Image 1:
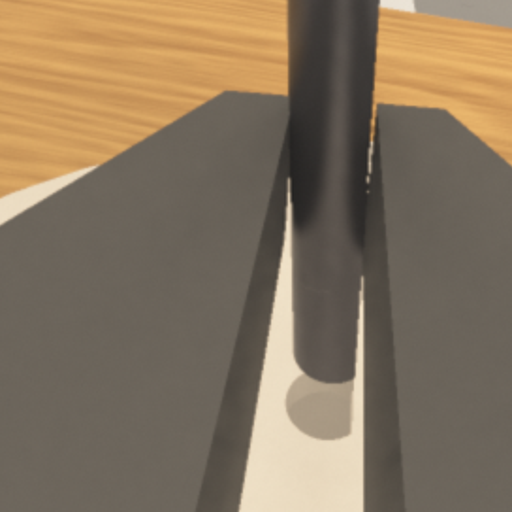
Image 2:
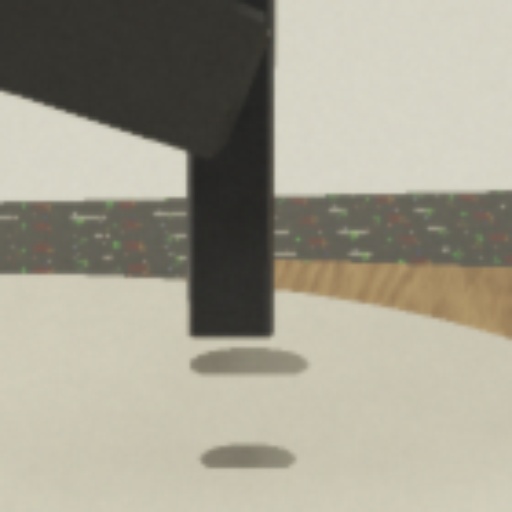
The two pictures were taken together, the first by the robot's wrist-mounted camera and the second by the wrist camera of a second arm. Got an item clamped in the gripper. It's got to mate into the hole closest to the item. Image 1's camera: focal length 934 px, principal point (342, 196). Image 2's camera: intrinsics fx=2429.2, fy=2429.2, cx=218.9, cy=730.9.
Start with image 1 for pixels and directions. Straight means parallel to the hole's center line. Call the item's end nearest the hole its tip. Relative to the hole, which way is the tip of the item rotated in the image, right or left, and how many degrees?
Right, 2 degrees
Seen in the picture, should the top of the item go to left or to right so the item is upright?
right
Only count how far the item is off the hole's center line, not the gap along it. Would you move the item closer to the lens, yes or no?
No
